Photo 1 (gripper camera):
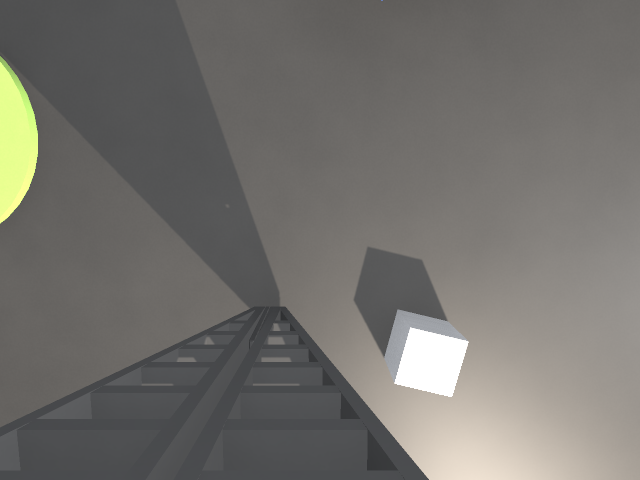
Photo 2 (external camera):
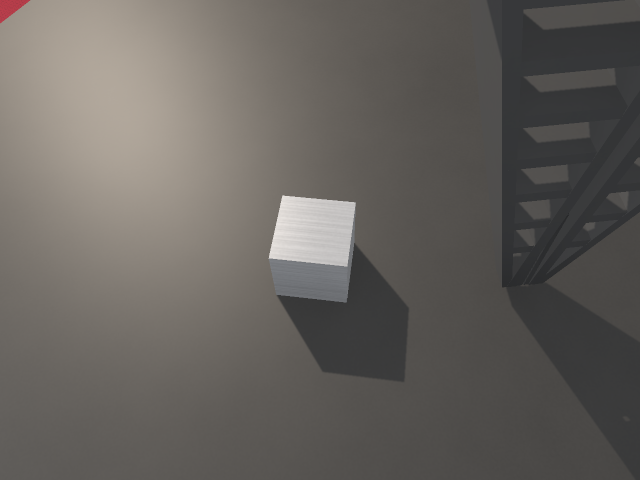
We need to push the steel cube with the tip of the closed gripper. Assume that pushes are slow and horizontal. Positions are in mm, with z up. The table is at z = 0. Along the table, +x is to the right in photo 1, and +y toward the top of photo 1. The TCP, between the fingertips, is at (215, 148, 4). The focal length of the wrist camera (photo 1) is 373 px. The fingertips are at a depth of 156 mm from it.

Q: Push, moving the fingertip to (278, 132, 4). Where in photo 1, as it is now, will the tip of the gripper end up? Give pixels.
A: (418, 352)

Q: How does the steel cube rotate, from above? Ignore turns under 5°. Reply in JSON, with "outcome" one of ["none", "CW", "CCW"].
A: {"outcome": "CCW"}

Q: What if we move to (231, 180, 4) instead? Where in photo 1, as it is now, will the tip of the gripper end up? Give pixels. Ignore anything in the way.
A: (309, 239)

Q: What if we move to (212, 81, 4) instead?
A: (265, 464)
